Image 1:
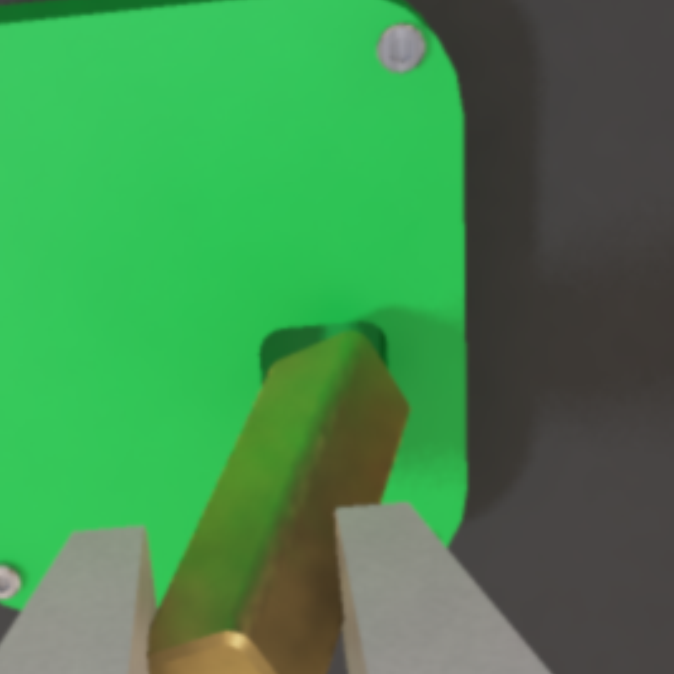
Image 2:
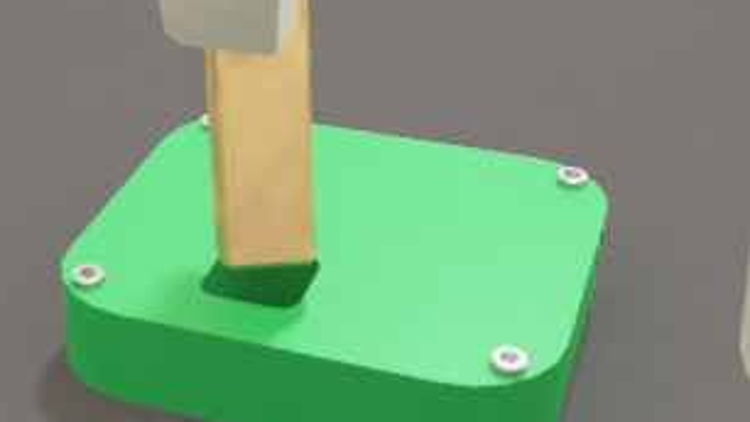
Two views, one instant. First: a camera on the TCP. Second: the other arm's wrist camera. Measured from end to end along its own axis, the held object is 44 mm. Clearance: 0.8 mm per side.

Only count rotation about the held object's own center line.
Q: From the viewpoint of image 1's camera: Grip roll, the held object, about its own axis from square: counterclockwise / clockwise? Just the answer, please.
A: Counterclockwise
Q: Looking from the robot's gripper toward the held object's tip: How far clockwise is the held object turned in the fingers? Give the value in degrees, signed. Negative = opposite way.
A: -29
